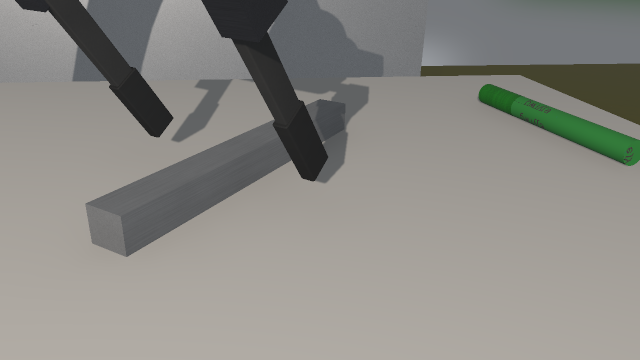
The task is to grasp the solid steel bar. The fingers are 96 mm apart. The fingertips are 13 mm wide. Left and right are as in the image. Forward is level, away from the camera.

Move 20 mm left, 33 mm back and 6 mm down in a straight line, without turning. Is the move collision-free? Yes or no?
Yes
